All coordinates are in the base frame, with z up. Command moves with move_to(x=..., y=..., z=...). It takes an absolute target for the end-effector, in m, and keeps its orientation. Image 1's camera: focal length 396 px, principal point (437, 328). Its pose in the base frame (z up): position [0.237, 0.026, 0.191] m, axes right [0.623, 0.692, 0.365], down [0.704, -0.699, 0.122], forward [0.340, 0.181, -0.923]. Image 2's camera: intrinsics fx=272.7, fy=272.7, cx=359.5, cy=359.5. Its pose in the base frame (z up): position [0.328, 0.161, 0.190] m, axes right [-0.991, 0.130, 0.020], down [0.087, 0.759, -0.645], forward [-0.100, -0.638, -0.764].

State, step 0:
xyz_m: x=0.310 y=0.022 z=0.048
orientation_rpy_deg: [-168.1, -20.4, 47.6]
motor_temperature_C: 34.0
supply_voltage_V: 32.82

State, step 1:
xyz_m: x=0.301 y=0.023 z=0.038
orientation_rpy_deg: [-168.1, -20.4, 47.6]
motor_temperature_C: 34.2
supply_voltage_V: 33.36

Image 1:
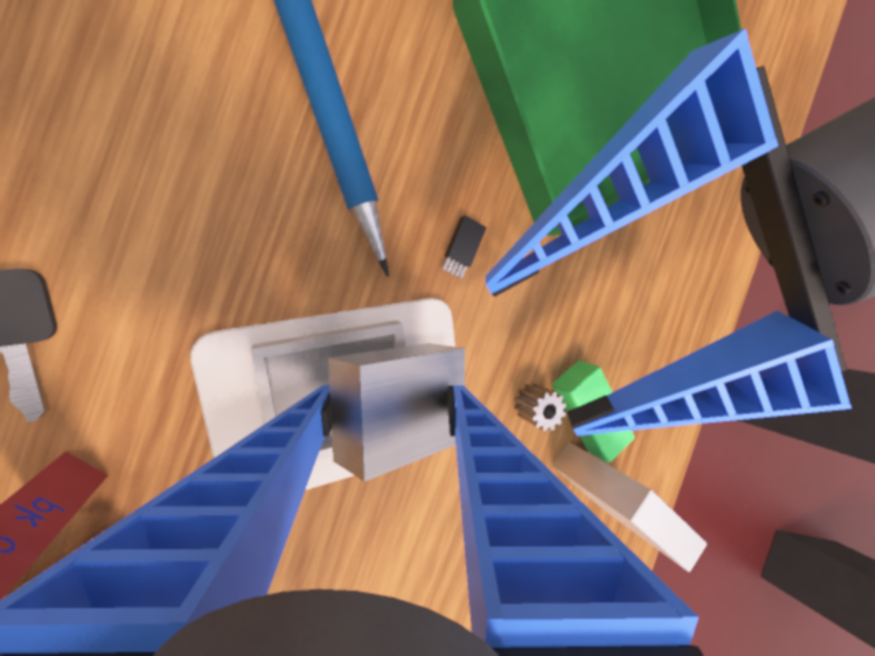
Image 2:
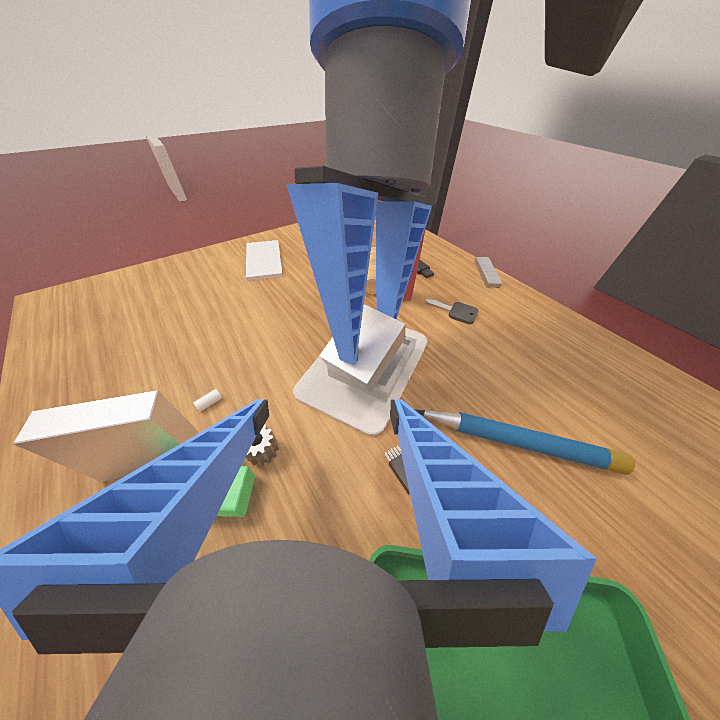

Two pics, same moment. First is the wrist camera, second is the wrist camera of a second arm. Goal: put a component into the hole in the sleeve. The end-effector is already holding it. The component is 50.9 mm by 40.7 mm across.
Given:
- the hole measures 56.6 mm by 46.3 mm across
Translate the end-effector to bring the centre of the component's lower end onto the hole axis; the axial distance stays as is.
move_to(x=0.292, y=0.010, z=0.038)
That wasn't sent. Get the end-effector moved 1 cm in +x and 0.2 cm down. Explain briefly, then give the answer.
Now at x=0.301 y=0.023 z=0.038
Move by x=0.010 y=0.000 z=-0.002
x: 0.301 + 0.010 = 0.311
y: 0.023 + 0.000 = 0.023
z: 0.038 - 0.002 = 0.036
Answer: move_to(x=0.311, y=0.023, z=0.036)
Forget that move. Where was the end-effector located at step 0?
x=0.310 y=0.022 z=0.048
